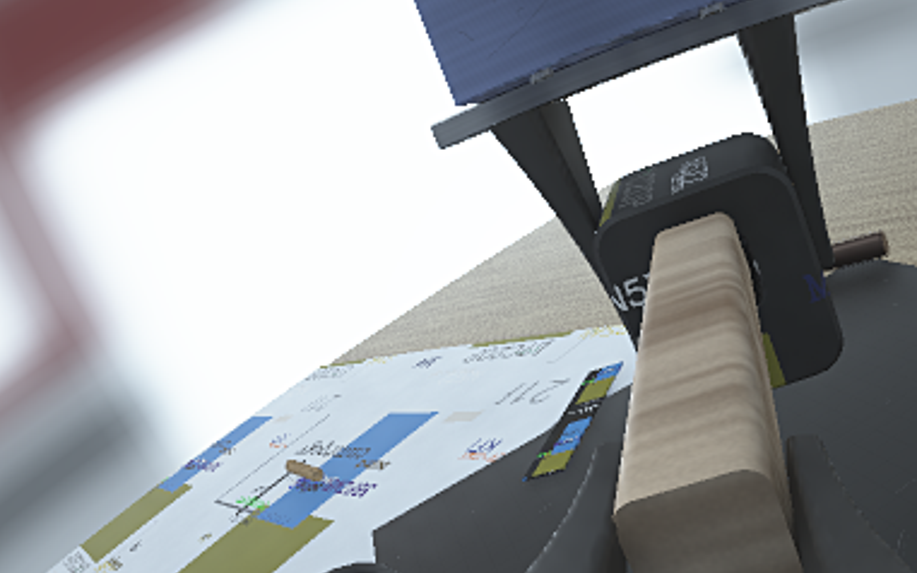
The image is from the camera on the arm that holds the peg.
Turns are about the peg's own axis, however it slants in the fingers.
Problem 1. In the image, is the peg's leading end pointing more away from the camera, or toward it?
away
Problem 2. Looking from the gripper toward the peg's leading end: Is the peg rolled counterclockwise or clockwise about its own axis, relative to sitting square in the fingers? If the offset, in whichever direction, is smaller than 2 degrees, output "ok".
counterclockwise
